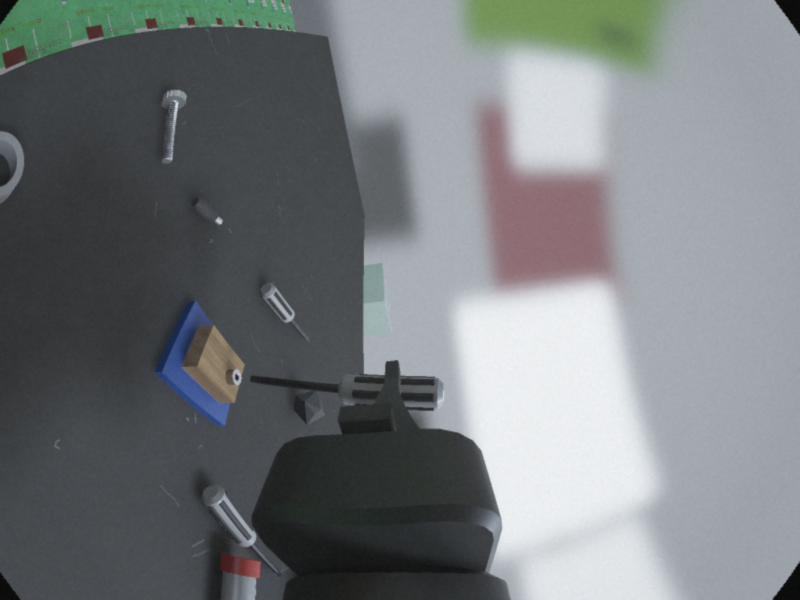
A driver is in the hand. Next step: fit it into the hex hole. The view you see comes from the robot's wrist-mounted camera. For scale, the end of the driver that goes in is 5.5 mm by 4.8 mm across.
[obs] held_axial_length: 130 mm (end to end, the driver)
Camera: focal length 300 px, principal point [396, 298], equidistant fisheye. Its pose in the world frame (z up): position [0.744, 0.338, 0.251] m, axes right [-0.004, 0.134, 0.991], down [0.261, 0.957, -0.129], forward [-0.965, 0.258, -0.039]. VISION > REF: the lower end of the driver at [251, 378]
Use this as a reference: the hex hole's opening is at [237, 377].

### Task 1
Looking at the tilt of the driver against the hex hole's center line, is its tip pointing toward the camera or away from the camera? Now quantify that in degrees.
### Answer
away, 6°
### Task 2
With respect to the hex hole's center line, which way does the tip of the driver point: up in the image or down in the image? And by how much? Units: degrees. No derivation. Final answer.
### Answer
up, 8°
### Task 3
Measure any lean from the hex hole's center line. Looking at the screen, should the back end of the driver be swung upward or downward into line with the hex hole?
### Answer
upward
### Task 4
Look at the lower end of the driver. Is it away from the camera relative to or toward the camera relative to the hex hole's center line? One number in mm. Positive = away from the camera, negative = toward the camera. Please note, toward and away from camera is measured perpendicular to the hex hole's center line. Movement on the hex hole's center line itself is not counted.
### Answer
2.5
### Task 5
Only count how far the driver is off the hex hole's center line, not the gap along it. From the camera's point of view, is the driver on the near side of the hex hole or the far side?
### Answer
The far side.
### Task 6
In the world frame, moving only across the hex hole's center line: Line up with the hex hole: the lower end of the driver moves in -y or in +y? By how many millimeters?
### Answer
-y, 2.5 mm
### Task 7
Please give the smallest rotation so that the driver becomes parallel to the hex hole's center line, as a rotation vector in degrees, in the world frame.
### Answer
[4, -9, 0]
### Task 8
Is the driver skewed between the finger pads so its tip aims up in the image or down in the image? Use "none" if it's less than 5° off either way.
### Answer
none
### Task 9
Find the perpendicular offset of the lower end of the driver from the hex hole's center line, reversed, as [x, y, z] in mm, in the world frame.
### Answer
[1.5, -2.5, 0.0]
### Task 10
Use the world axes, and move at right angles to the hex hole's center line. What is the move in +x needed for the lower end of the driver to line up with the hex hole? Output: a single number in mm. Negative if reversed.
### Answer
1.5
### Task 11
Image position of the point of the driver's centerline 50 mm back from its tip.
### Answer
[314, 386]
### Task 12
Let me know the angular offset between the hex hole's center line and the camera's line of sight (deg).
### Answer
56°
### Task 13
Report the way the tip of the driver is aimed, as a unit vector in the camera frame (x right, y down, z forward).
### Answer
[-0.98, 0.01, 0.18]
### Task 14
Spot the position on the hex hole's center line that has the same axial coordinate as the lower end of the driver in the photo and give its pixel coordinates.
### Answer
[249, 376]
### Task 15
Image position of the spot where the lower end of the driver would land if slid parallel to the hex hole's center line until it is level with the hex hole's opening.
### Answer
[239, 379]
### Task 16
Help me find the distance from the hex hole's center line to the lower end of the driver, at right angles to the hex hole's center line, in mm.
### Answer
2.9 mm
